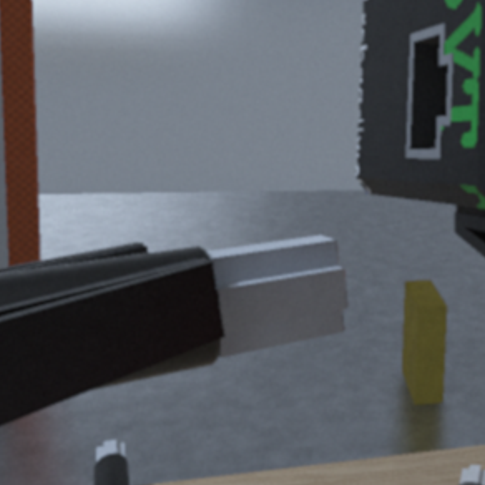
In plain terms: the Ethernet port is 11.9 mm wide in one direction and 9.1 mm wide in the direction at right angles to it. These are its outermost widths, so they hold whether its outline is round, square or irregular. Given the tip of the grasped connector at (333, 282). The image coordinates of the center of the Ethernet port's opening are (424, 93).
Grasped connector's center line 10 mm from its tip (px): (253, 296)
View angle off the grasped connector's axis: 74°
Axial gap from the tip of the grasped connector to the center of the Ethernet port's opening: 2 mm
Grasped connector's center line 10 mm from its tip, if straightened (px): (253, 285)
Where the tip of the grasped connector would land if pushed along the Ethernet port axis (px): (346, 281)

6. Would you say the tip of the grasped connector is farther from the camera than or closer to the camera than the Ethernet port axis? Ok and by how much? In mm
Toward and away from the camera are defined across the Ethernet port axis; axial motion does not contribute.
Farther, 24 mm

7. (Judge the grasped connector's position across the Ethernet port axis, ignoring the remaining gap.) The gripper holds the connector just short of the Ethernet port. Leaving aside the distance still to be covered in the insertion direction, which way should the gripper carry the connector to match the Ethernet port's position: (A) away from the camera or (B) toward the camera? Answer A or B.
B

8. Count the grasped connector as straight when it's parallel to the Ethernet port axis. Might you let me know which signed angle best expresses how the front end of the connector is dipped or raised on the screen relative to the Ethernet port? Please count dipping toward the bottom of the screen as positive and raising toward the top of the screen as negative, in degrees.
-7°

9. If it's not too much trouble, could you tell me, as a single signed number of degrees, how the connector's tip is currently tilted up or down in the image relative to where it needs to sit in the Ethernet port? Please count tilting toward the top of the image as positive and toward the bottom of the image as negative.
+7°

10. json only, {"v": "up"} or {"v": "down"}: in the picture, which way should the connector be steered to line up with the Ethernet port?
{"v": "up"}
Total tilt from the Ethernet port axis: 7°
